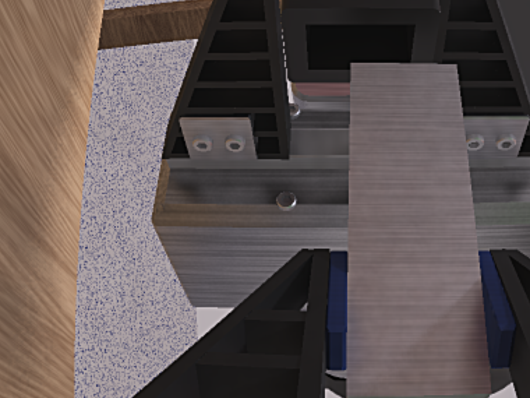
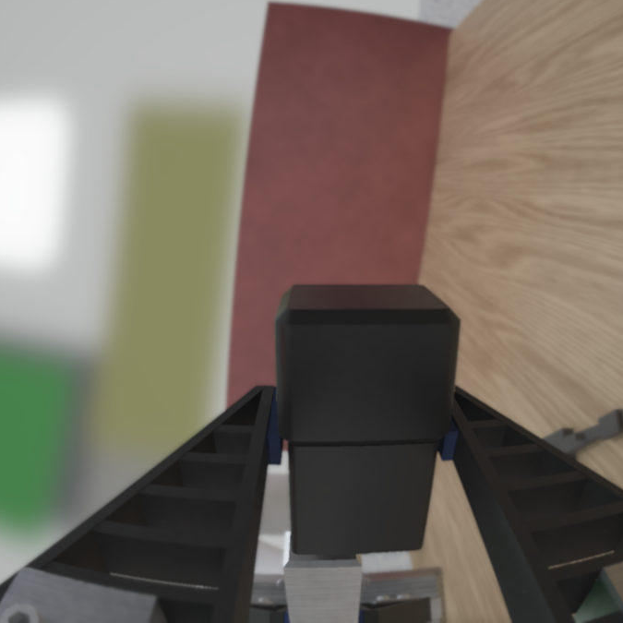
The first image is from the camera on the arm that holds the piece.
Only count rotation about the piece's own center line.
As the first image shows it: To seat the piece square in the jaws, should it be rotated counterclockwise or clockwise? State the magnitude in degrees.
Clockwise, 0.1°
